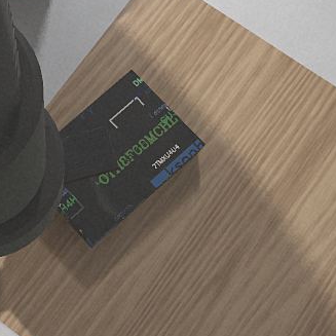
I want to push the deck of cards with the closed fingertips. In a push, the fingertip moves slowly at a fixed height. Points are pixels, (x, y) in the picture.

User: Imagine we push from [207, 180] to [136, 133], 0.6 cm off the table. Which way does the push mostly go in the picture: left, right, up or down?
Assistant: left

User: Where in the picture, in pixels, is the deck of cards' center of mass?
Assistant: [111, 158]

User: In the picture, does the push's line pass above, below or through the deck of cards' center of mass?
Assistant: Above it

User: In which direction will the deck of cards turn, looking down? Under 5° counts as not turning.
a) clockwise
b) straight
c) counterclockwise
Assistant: c
